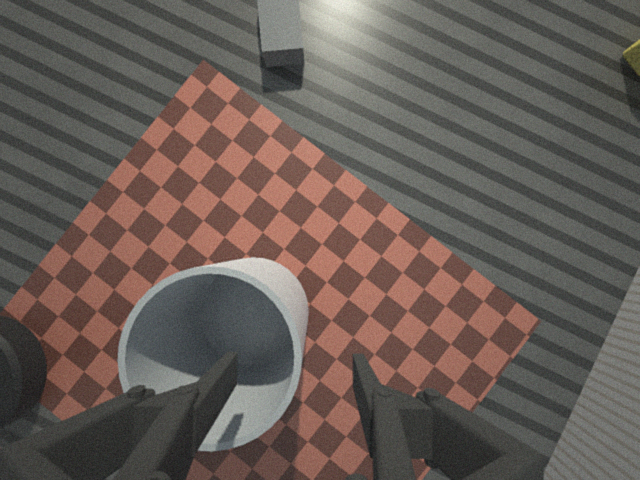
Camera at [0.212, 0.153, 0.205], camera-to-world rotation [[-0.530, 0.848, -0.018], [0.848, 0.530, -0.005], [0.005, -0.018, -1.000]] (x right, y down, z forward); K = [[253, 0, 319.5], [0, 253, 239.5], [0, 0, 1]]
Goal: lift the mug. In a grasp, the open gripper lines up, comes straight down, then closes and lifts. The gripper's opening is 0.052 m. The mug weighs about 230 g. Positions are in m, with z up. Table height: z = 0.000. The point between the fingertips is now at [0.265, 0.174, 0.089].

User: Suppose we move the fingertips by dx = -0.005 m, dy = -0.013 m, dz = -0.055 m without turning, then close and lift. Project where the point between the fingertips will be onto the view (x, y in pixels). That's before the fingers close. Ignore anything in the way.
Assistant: [289, 311]

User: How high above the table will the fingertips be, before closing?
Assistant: 0.035 m

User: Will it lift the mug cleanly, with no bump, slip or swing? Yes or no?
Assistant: Yes

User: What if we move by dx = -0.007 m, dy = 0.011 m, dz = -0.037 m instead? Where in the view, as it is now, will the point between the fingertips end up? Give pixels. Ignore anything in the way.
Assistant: [322, 338]

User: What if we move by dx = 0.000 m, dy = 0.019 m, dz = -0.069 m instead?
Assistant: [326, 336]
